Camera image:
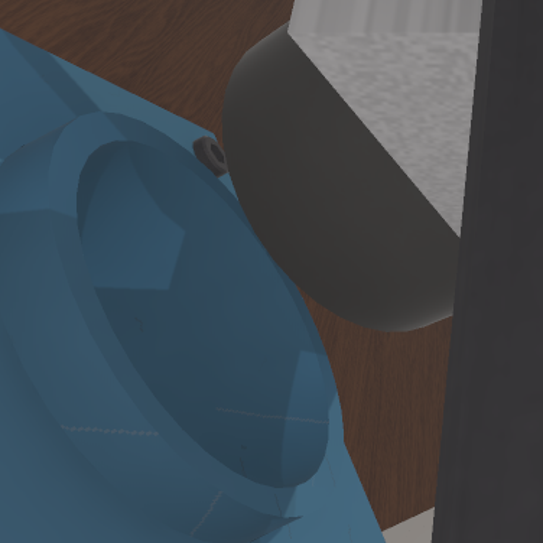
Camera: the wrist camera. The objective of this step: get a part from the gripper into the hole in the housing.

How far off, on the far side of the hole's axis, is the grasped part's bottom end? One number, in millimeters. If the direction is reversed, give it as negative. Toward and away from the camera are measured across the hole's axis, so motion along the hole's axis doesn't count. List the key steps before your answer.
Tip at (362, 180), hole at (221, 313)
Gap along the axis ≈ 14.1 mm
Pushed straight in, it lands at (258, 233)
Its miss has a component of 72.7 px away from the camera
Scale that way ≈ 3.65 px/mm
Offset = 72.7 / 3.65 = 19.9 mm
So: 19.9
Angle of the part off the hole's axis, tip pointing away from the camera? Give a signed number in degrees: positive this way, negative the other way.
26
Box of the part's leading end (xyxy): [222, 31, 471, 331]
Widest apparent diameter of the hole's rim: 392 px
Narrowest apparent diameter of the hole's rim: 171 px
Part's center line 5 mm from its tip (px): (391, 164)
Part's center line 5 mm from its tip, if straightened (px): (399, 161)
